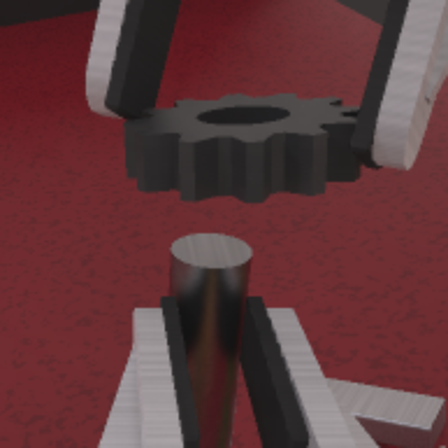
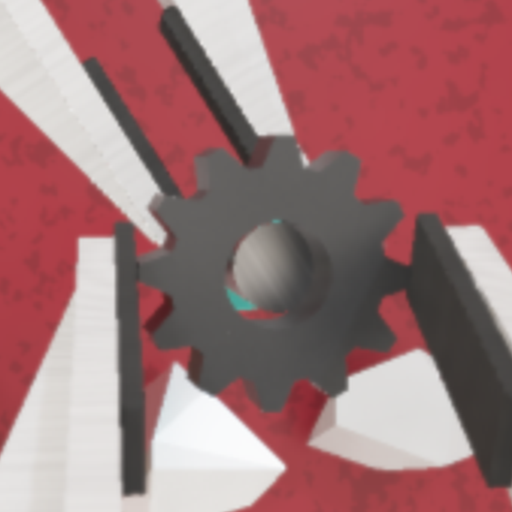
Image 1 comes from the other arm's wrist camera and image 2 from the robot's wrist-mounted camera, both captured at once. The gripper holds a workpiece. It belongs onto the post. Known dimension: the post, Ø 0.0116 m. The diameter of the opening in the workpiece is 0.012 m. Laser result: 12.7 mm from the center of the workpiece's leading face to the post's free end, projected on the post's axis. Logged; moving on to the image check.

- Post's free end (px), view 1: [211, 250]
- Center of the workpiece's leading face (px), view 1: [242, 169]
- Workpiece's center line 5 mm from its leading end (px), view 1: [242, 131]
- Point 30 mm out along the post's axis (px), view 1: [229, 29]
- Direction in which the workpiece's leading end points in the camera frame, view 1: [0.08, 0.90, 0.44]
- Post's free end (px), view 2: [279, 267]
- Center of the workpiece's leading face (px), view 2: [262, 269]
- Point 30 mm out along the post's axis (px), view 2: [322, 281]
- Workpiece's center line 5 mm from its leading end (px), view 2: [273, 273]
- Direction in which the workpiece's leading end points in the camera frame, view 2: [-0.09, -0.13, 0.99]
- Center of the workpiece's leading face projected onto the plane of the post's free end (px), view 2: [249, 264]
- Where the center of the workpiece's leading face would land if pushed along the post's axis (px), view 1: [234, 257]

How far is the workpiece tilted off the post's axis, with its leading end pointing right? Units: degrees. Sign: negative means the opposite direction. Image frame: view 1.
5

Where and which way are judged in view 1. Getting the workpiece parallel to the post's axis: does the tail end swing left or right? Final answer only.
Right

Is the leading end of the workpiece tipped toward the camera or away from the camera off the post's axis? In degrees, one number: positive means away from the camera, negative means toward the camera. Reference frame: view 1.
-6

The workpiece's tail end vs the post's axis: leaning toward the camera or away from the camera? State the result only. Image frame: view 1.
Away

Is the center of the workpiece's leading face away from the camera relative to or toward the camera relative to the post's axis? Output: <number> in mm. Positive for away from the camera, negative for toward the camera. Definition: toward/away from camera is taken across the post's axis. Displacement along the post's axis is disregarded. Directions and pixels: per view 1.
-1.9

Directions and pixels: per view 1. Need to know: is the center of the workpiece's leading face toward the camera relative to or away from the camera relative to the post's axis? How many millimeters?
Toward, 1.9 mm
